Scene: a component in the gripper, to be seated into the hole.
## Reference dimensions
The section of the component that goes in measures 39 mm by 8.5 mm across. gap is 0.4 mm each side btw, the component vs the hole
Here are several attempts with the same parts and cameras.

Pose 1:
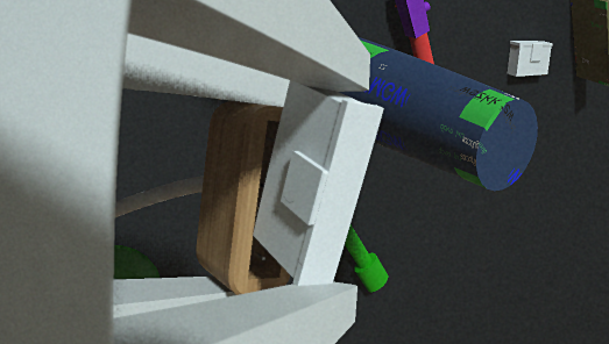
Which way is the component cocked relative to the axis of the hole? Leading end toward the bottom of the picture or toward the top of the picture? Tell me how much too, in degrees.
up, 11°
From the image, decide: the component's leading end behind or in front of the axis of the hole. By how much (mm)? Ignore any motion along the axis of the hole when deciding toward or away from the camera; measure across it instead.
in front, 3 mm
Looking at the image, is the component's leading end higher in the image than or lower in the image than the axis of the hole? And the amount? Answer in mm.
higher, 10 mm
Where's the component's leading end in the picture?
(285, 160)
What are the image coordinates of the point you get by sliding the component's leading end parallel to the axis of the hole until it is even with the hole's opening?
(277, 158)

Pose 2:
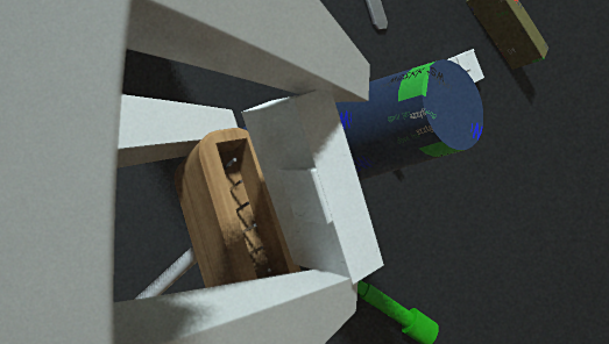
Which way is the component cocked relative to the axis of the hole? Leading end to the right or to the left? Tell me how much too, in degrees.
left, 5°
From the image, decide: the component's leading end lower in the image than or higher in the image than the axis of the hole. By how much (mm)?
higher, 4 mm
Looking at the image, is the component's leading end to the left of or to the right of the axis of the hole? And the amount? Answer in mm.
right, 2 mm
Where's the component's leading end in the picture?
(282, 183)
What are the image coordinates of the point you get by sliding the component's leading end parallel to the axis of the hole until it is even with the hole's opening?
(261, 197)

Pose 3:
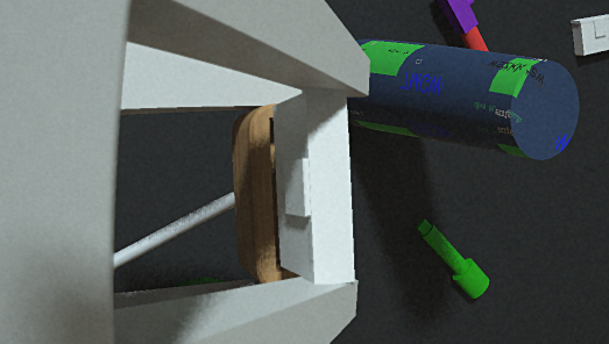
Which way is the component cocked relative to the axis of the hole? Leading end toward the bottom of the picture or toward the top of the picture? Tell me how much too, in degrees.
down, 2°
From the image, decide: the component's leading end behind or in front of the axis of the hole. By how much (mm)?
in front, 2 mm
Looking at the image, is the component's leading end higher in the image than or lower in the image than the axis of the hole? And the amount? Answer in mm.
higher, 2 mm
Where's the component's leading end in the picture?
(292, 185)
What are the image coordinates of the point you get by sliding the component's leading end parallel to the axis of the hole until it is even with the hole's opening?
(284, 184)

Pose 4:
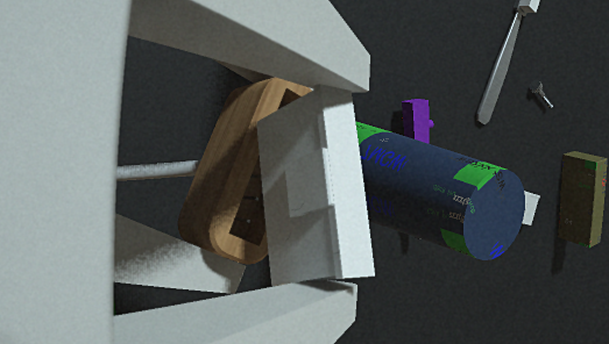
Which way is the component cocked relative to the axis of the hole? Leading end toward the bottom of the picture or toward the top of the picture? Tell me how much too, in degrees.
down, 16°
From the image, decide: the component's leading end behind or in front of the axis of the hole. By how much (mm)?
in front, 3 mm
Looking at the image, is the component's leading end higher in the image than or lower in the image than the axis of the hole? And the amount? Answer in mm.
lower, 9 mm
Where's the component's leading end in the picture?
(277, 202)
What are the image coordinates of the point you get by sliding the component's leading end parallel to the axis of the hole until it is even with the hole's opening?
(261, 200)

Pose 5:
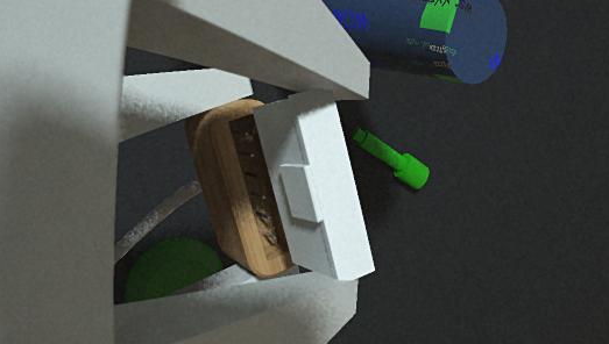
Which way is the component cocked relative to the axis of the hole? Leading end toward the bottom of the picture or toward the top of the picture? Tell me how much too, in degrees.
down, 4°
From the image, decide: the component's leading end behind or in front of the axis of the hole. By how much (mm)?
in front, 1 mm
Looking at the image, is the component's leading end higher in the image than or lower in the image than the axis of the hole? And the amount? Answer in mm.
higher, 3 mm
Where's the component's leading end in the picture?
(287, 181)
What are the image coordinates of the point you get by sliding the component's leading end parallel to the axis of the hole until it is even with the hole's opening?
(262, 174)

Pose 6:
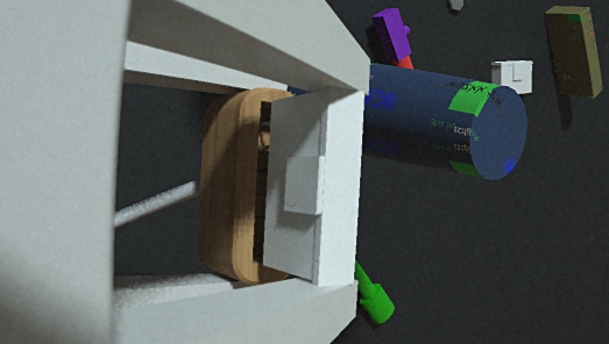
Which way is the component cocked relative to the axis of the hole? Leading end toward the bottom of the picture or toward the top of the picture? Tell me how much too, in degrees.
0°
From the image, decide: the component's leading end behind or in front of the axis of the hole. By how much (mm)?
0 mm
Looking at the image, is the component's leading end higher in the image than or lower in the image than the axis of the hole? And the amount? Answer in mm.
0 mm
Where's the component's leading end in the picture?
(282, 183)
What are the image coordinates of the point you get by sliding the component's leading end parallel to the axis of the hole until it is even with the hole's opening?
(272, 183)

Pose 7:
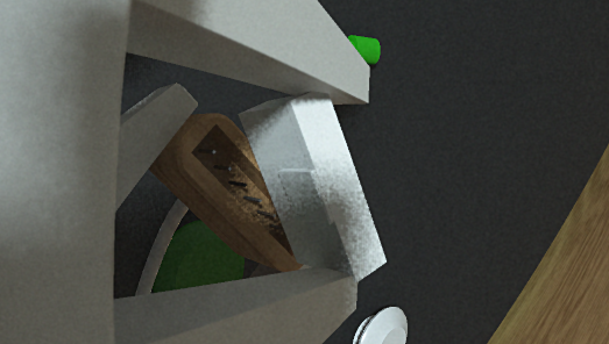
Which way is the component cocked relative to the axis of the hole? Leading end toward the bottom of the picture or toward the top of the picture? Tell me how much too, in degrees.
down, 3°
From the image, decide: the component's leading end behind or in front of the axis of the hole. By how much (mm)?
behind, 2 mm
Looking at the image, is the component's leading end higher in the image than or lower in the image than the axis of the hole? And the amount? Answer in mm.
higher, 4 mm
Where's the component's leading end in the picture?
(282, 183)
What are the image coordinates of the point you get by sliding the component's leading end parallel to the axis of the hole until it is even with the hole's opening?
(266, 181)

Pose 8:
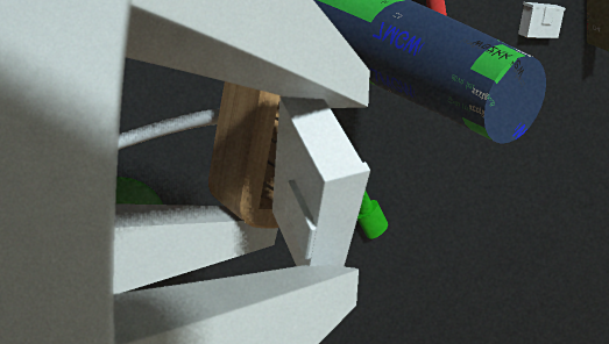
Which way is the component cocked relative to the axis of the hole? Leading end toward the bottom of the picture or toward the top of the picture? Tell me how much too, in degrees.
up, 29°
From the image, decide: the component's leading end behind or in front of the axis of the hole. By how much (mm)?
in front, 5 mm
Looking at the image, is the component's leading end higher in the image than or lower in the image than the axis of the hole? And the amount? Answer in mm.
lower, 4 mm
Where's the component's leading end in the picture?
(292, 155)
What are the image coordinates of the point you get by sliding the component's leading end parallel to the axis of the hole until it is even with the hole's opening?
(266, 143)
